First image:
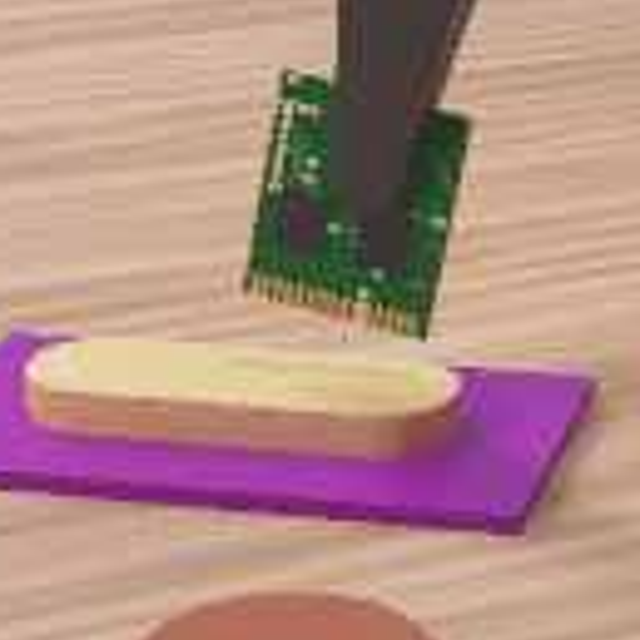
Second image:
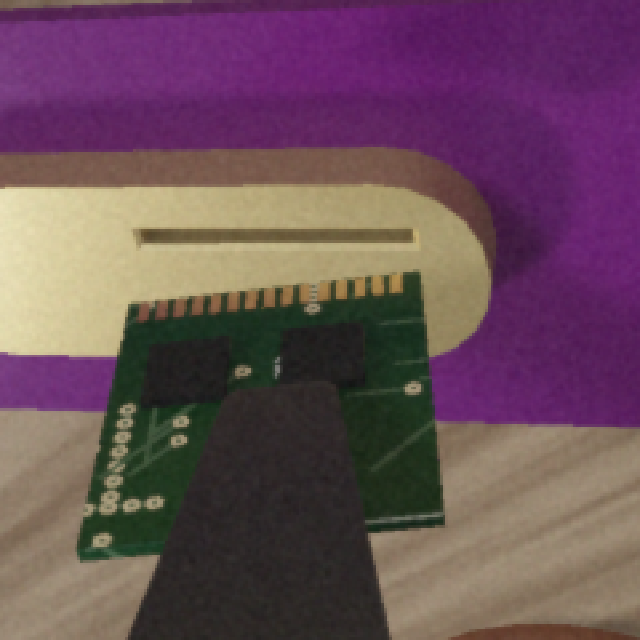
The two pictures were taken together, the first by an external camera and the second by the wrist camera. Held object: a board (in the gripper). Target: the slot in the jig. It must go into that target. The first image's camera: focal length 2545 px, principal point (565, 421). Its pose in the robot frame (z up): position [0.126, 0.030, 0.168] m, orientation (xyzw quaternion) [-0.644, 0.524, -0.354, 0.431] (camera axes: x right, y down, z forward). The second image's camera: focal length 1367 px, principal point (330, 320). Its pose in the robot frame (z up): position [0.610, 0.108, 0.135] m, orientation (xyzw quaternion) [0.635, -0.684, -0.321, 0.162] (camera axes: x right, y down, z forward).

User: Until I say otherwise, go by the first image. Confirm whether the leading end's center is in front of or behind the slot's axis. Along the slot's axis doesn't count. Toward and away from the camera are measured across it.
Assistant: In front

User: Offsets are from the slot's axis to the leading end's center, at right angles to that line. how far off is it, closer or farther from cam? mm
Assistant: closer, 0.6 mm

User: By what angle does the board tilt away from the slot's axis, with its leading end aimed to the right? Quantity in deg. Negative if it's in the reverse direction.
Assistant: -12

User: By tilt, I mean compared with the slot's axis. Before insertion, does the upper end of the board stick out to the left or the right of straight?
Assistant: right

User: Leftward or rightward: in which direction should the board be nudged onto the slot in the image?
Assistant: Leftward

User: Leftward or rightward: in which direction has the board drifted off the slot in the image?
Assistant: Rightward
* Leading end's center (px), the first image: (334, 315)
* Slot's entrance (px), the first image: (322, 368)
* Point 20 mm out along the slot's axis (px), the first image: (318, 257)
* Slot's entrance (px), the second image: (273, 239)
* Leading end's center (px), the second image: (274, 292)
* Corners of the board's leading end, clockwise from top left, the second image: (129, 302), (420, 269), (421, 281), (132, 314)
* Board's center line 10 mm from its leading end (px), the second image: (271, 344)
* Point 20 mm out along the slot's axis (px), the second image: (232, 352)
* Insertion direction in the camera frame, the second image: [0.19, -0.64, 0.74]
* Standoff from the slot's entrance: 9.8 mm
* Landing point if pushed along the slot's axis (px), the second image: (292, 239)
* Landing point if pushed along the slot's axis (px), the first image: (336, 369)

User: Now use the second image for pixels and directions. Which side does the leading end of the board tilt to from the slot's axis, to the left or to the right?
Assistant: Left

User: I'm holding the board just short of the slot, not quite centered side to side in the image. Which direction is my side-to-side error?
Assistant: Rightward.

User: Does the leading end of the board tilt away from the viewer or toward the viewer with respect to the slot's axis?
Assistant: Away

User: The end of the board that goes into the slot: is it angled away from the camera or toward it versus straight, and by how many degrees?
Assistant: Away from the camera, 9°
